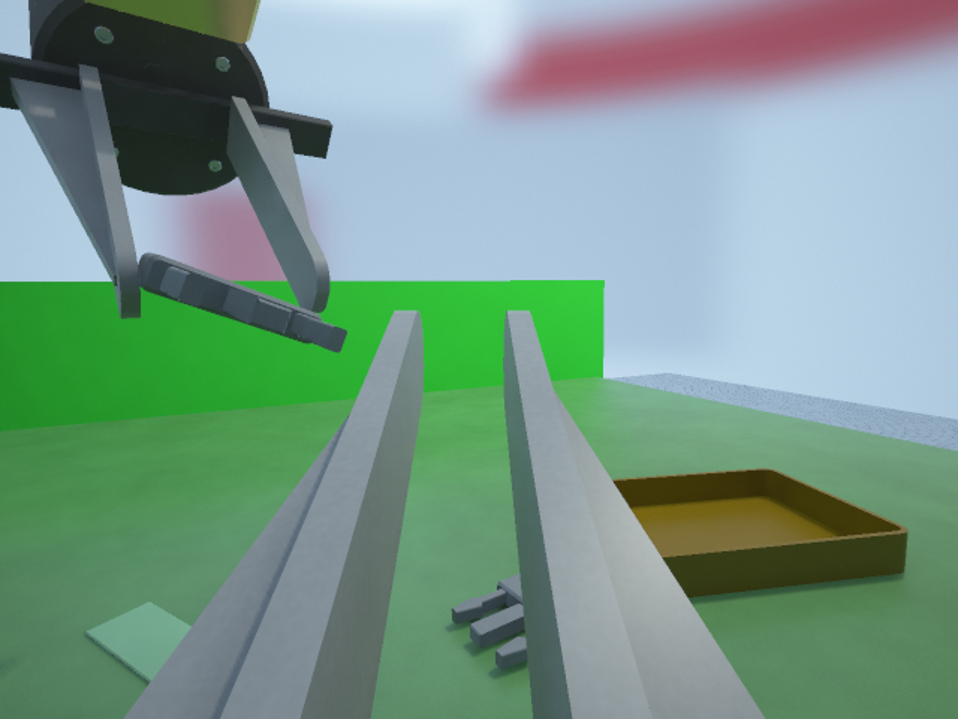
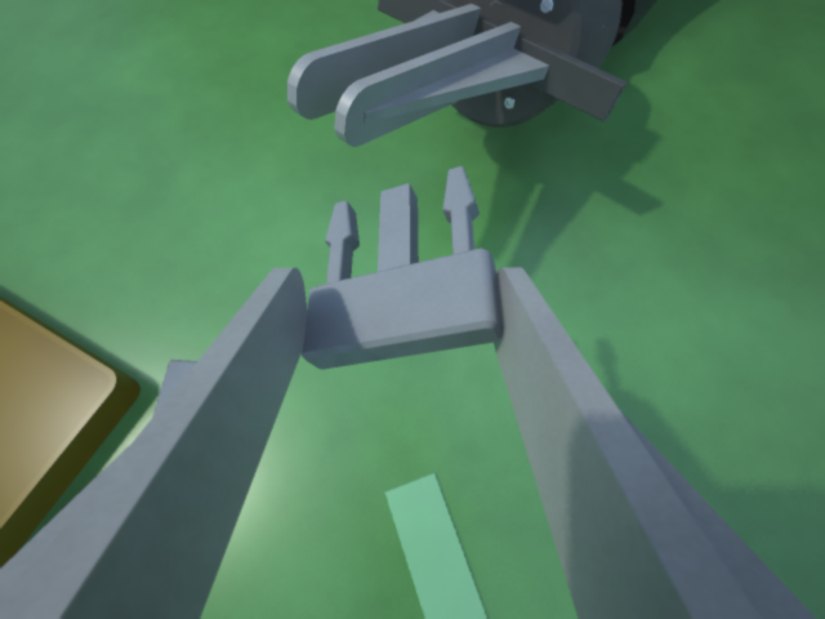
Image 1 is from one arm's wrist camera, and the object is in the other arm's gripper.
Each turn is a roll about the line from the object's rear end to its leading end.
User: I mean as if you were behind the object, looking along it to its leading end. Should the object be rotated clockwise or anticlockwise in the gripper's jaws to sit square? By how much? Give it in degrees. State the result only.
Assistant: Clockwise, 22°
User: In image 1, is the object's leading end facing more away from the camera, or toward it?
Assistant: Toward
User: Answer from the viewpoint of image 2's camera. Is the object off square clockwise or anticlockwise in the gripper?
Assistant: Anticlockwise
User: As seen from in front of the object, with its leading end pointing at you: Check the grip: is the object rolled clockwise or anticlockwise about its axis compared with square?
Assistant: Clockwise
